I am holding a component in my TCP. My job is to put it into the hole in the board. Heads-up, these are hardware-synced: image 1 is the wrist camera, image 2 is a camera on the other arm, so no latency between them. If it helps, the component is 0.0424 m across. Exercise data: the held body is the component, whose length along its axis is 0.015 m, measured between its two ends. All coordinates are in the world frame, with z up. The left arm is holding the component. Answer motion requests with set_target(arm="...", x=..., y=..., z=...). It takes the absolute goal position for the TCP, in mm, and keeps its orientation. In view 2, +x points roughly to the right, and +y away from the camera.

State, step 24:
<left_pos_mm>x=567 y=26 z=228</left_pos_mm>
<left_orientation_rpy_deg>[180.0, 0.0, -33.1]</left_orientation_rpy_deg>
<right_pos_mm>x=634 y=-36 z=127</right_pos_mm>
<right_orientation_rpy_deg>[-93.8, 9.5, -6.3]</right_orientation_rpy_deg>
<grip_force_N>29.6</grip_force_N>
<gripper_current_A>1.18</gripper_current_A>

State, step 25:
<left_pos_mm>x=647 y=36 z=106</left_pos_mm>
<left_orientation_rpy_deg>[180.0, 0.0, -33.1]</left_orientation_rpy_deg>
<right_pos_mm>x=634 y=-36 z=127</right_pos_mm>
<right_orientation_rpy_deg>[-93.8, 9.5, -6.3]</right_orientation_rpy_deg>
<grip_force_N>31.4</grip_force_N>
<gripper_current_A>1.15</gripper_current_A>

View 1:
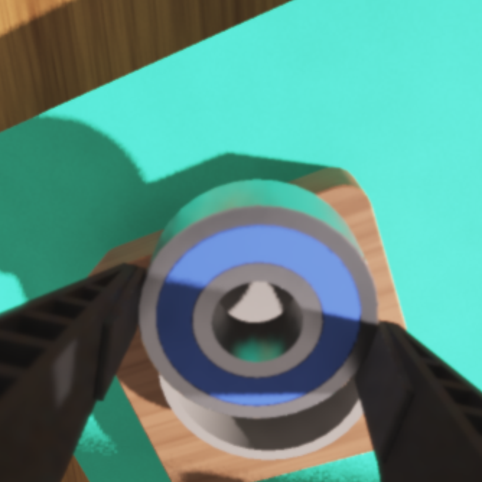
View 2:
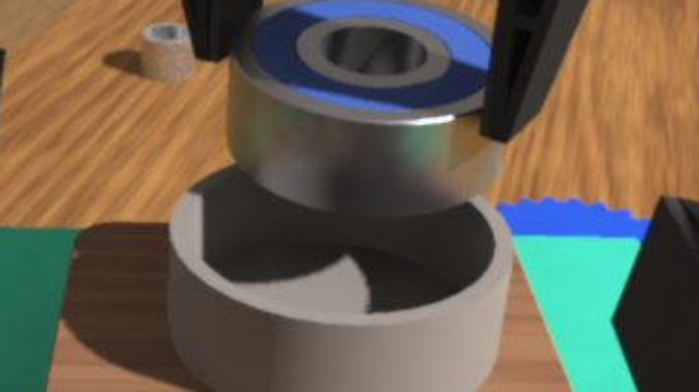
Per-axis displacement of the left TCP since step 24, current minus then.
x=80 y=10 z=-122

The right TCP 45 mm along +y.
set_target(arm="right", x=634, y=9, z=127)

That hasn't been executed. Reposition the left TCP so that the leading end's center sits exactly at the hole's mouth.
set_target(arm="left", x=642, y=15, z=102)
